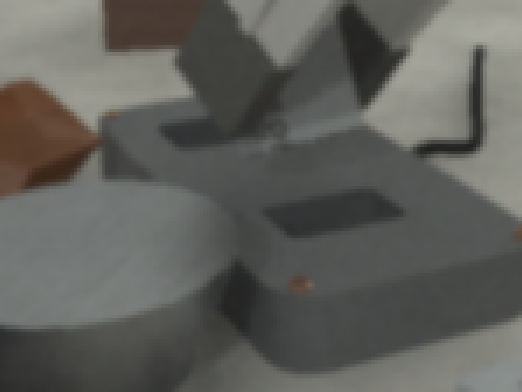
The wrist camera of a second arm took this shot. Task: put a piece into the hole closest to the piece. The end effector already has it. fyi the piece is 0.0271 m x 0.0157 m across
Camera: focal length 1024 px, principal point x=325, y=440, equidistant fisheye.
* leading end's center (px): x=303, y=144
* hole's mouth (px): x=334, y=211
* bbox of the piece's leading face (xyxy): [245, 130, 362, 159]
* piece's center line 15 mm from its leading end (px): x=287, y=84
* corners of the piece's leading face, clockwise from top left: x=245, y=159, x=338, y=135, x=362, y=130, x=265, y=155
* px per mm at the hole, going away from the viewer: 1.8
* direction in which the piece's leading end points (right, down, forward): [0.25, 0.92, 0.30]
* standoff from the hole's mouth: 11.2 mm
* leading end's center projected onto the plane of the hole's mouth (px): x=303, y=187
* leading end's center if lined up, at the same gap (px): x=335, y=166
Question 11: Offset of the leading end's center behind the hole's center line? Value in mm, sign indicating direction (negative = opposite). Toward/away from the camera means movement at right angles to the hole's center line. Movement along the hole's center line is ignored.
+13.9
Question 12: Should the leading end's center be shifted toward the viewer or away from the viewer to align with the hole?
toward
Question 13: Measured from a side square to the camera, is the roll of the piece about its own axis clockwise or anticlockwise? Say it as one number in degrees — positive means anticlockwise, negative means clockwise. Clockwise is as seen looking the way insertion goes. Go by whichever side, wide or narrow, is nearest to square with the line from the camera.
+23
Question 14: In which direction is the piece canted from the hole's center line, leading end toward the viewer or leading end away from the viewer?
toward
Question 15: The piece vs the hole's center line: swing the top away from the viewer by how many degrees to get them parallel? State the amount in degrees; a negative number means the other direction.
-19
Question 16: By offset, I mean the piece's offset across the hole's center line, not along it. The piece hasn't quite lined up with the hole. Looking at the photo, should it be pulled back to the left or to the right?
It should be pulled back to the right.
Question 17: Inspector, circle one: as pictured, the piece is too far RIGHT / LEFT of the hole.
Left
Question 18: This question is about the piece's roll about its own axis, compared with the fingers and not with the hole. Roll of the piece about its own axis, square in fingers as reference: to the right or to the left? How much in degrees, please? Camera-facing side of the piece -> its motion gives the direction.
left, 21°
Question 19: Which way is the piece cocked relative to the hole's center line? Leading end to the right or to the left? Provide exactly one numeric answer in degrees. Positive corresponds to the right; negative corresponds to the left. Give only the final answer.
+15
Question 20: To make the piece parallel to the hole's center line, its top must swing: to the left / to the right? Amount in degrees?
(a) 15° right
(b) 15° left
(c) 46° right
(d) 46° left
a
